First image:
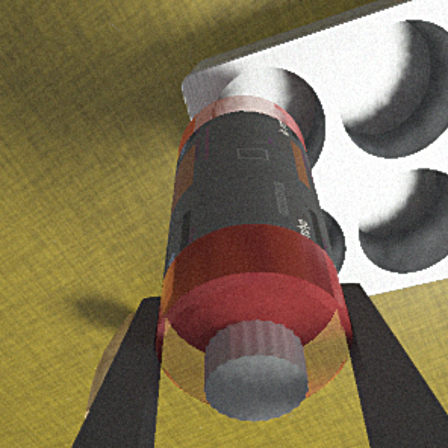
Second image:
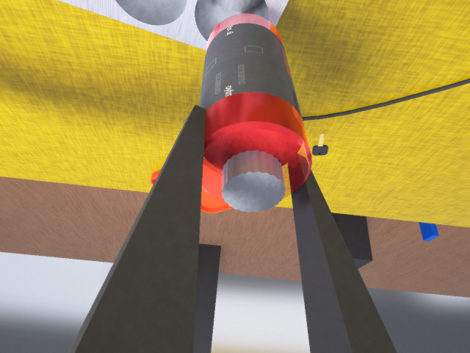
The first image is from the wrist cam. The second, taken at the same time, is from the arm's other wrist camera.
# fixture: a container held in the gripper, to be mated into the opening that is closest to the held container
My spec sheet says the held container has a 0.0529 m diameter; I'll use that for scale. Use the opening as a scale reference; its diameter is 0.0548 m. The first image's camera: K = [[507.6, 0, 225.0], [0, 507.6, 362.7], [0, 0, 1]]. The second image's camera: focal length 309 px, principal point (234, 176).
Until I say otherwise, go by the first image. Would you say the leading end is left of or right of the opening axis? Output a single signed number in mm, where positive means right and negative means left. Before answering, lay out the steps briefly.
Leading end at (241, 160), opening at (266, 134)
Gap along the axis ≈ 32.7 mm
Pushed straight in, it lands at (242, 143)
Its miss has a component of 23.8 px left
Scale that way ≈ 2.14 px/mm
Offset = 23.8 / 2.14 = 11.1 mm
Final answer: -11.1
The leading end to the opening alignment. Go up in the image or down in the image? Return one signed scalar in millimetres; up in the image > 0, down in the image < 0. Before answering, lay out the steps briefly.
Leading end at (241, 160), opening at (266, 134)
Gap along the axis ≈ 32.7 mm
Pushed straight in, it lands at (242, 143)
Its miss has a component of 8.9 px down in the image
Scale that way ≈ 2.29 px/mm
Offset = 8.9 / 2.29 = 3.9 mm
Final answer: 3.9
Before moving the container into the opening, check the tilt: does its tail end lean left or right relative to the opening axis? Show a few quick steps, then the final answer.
Leading end at (241, 160)
50 mm back along its center line: (245, 226)
If it were straight, that would be at (238, 197)
The difference has a component of 7.8 px right
At about 2.9 px/mm, that's 7.8 / 2.9 = 2.7 mm
Its tail end leans asin(2.7 / 50) = 3° that way, so its leading end points left
Final answer: Right
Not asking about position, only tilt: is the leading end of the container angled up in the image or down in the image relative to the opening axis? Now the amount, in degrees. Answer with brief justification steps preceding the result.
Leading end at (241, 160)
50 mm back along its center line: (245, 226)
If it were straight, that would be at (238, 197)
The difference has a component of 30.5 px down in the image
At about 2.87 px/mm, that's 30.5 / 2.87 = 10.6 mm
Its tail end leans asin(10.6 / 50) = 12° that way, so its leading end points up in the image
Final answer: Up, 12 degrees
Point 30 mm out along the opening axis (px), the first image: (268, 149)
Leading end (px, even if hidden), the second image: (244, 53)
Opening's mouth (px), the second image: (231, 19)
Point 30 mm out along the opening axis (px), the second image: (228, 45)
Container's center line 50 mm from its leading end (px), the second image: (247, 93)
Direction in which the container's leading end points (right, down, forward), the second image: [-0.01, -0.74, 0.68]
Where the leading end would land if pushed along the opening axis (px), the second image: (247, 24)
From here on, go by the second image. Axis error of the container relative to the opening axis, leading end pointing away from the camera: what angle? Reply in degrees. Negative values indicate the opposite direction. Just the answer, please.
12
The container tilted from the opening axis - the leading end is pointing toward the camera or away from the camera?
Away
